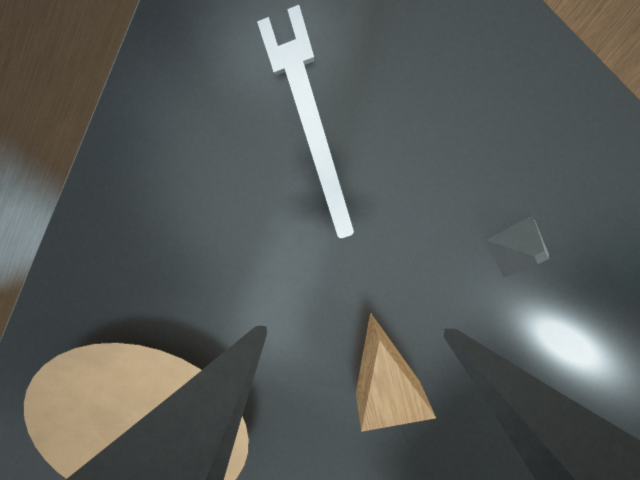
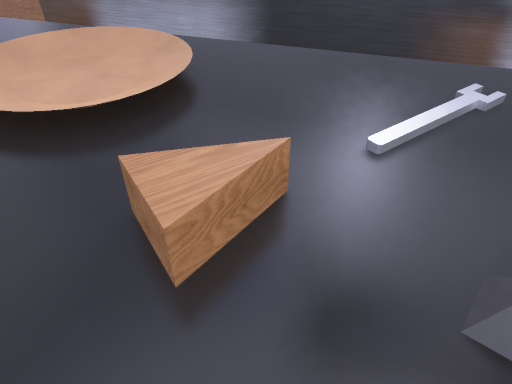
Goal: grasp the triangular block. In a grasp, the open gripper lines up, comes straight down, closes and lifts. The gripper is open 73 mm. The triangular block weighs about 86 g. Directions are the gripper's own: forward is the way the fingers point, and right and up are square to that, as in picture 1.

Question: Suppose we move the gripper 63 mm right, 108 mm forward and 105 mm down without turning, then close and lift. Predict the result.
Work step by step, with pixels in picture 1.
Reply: Open fingertips: [364, 355] and [442, 356]
Their height above the table: 25 mm
Way in: clear.
The fingers overlap it by 17 mm from their tips.
Width at the pads: 24 mm
Once gripped, the pads press on it about 20° from head-on.
Weight: about 86 g
Center of mass: [386, 380], 32 mm horizontally from the middle of where it's gripped
The pads can hold that.
Answer: It's held firmly, and lifts cleanly.

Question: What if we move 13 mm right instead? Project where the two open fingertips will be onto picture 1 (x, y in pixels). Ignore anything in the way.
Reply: [298, 330] and [475, 332]

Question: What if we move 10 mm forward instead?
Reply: [271, 315] and [433, 317]

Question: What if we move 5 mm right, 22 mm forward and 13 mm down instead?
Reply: [287, 324] and [430, 326]

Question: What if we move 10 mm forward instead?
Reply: [271, 315] and [434, 318]
